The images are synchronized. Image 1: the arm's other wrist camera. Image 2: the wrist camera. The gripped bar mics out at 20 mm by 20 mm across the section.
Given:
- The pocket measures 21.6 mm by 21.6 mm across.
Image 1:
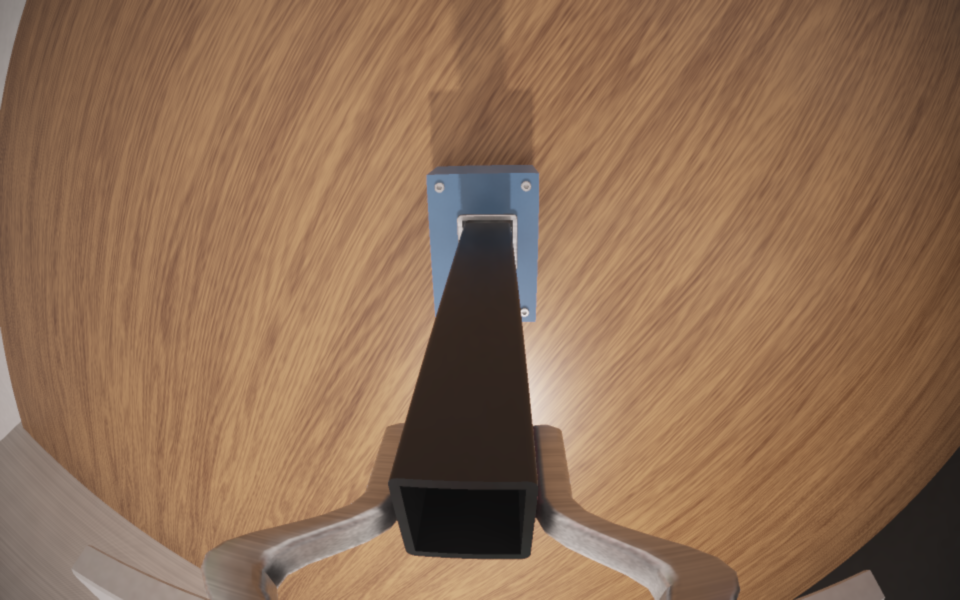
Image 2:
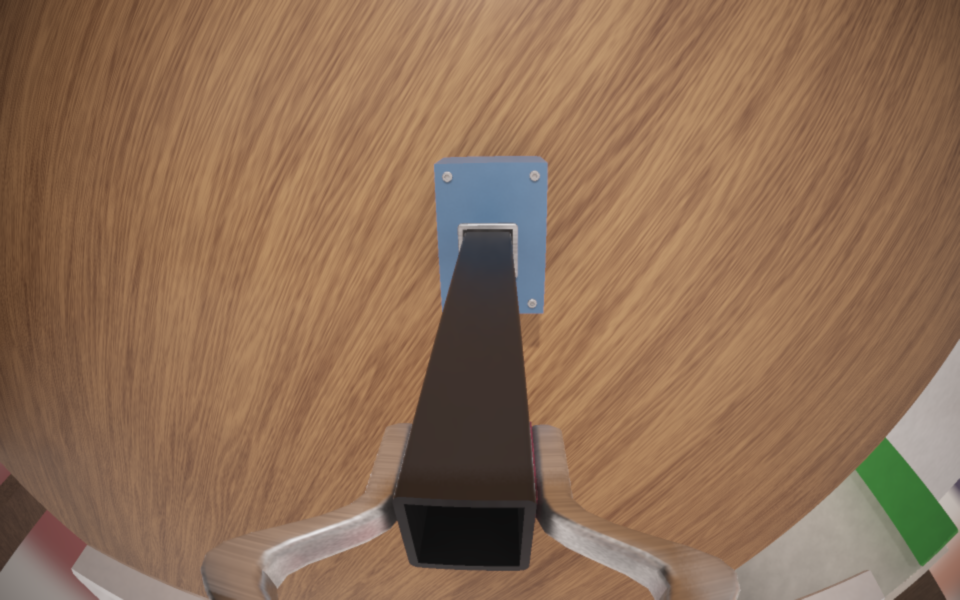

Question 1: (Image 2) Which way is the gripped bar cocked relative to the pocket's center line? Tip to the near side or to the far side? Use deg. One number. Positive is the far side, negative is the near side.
0

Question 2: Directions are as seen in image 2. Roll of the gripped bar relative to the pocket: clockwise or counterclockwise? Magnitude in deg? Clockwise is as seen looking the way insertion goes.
0°

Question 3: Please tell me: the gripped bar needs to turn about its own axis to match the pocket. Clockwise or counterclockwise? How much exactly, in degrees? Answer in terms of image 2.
0°
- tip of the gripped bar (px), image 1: (487, 245)
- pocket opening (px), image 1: (487, 244)
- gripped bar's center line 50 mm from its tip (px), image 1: (484, 291)
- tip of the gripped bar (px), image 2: (487, 254)
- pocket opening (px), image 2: (487, 252)
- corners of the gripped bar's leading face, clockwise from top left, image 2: (463, 232), (511, 231), (510, 275), (465, 276)
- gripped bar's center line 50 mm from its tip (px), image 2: (484, 302)
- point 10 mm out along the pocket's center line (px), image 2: (487, 260)
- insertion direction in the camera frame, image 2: [0.04, -0.41, 0.91]
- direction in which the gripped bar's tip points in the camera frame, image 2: [0.04, -0.41, 0.91]
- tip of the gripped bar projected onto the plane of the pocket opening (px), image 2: (487, 252)
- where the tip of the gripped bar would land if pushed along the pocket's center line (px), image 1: (487, 244)

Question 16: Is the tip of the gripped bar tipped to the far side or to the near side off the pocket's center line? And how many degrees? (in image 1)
0°
